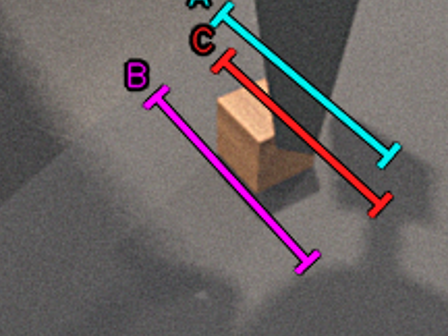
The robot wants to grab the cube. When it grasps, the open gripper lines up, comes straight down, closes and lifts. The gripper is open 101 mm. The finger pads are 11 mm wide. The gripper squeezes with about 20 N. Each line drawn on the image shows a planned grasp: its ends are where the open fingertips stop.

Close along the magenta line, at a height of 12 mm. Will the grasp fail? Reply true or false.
true
